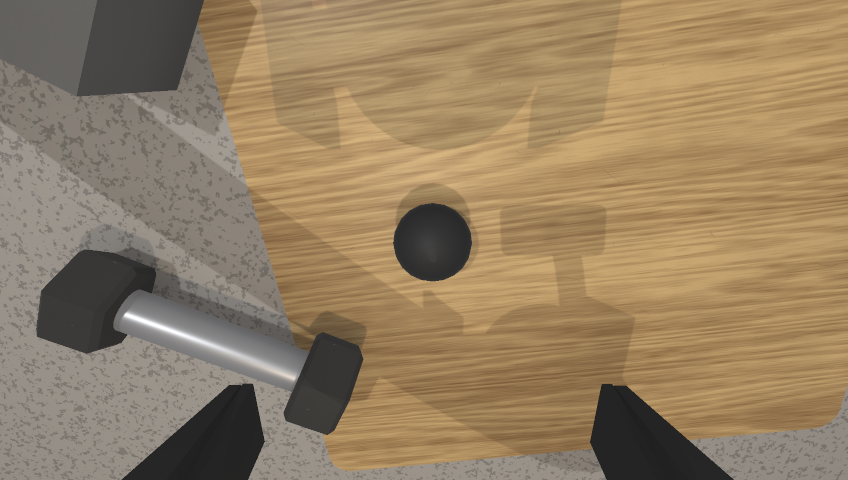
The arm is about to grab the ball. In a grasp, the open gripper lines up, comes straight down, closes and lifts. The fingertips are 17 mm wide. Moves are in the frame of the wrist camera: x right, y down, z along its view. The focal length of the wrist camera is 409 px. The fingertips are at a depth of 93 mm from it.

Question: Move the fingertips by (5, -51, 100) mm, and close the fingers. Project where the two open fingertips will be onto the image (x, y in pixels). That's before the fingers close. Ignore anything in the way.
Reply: (354, 215) and (515, 214)

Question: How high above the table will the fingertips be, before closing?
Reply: 35 mm

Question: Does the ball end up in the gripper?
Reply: No

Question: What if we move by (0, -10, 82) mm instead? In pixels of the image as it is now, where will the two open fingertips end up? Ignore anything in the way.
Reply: (336, 308) and (514, 308)

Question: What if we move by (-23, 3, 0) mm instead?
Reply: (158, 424) and (493, 425)

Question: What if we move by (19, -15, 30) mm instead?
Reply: (363, 320) and (617, 320)

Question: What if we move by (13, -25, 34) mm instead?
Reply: (346, 287) and (592, 287)
